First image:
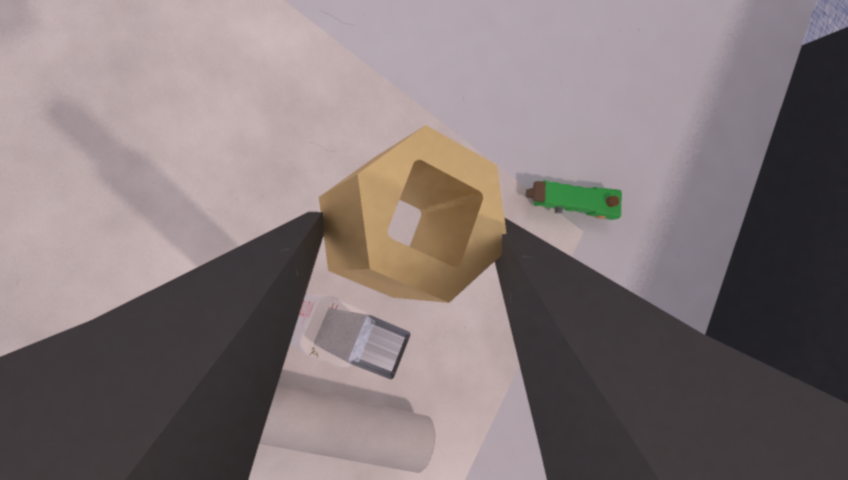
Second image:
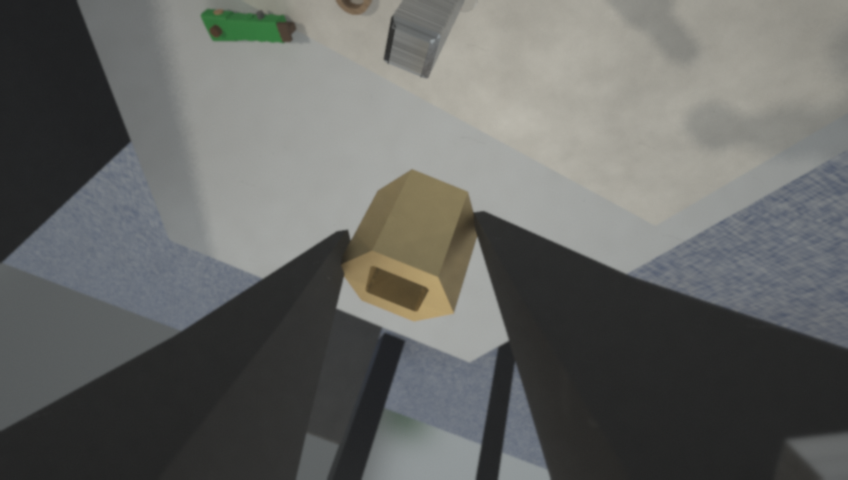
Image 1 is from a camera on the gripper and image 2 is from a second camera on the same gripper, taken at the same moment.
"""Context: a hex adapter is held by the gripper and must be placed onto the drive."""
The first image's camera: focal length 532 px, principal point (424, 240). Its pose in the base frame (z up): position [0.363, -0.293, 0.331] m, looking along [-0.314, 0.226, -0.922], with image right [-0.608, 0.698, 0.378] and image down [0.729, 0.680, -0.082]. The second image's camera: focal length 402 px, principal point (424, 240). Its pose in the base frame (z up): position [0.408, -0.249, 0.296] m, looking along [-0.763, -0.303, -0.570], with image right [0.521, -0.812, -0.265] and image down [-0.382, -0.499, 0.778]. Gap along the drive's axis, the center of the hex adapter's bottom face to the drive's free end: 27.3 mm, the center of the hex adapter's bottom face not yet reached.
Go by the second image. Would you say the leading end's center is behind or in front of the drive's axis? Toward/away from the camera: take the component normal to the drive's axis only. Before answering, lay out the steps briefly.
The second image: leading end at (428, 210), drive at (408, 52)
The first image: leading end at (383, 227), drive at (382, 348)
Let g be the gap along the axis, d the offset away from the second image's camera, and s the offset to the right in the second image
s ≈ 20.2 mm
In the second image it looks 28.1 mm out along the axis: 0.55 g + 0.82 d - 0.14 s = 28.1
In the first image it looks -21.8 mm across the axis (down is positive): -0.99 d - 0.13 s = -21.8
Solving: g = 27.4 mm, d = 19.4 mm
Final answer: Behind

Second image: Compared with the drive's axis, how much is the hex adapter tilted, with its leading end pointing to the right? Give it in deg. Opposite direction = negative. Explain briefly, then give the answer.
Leading end at (428, 210)
20 mm back along its center line: (402, 274)
If it were straight, that would be at (405, 275)
The difference has a component of 3.8 px to the left
At about 4.42 px/mm, that's 3.8 / 4.42 = 0.9 mm
Its tail end leans asin(0.9 / 20) = 3° that way, so its leading end points to the right
Final answer: 3

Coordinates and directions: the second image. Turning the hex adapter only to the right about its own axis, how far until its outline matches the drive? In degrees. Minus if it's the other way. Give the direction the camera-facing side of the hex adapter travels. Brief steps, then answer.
Across its leading end, its midline runs from (381, 190) to (476, 229)
Matched to the drive, that would run from (381, 190) to (475, 230)
So it's rolled about 2° to the left
Final answer: 2

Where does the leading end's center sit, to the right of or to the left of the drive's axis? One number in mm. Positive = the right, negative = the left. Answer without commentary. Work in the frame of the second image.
20.2
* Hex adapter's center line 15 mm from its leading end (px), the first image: (413, 219)
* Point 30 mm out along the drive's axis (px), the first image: (430, 364)
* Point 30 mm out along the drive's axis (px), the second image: (366, 127)
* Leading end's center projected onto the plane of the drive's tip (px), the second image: (452, 141)
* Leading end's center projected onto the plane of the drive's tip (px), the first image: (348, 239)

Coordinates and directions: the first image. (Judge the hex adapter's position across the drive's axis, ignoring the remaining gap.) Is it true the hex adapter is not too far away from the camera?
Yes

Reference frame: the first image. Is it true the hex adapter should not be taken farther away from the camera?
No

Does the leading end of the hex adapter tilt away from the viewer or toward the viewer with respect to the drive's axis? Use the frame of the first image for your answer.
Toward
